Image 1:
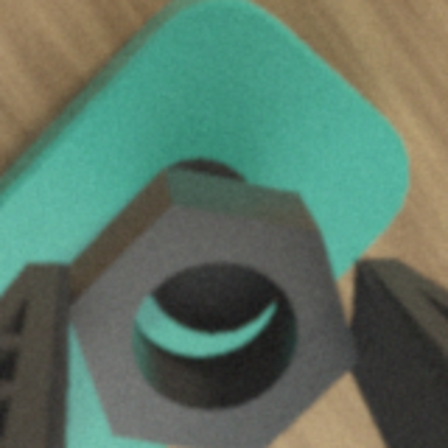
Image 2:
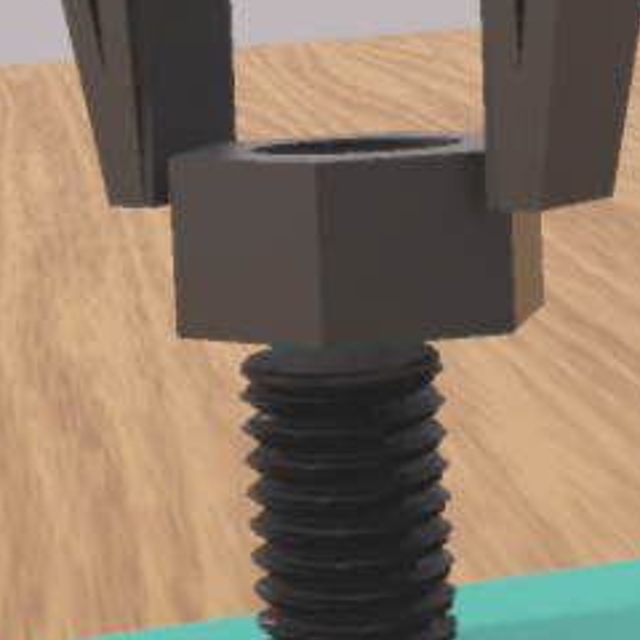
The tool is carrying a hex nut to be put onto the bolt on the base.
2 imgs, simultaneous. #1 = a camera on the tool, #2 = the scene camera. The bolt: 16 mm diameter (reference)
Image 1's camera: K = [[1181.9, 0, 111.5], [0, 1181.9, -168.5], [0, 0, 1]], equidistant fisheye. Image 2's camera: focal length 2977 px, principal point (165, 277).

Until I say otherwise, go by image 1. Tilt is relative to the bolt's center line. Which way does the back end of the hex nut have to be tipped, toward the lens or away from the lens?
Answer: Toward the lens
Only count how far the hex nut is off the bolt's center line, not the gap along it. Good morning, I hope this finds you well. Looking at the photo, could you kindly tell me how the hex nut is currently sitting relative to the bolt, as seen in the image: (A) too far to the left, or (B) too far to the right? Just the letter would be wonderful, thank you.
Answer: A
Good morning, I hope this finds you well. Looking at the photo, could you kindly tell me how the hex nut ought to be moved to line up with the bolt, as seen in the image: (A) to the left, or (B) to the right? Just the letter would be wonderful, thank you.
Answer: B
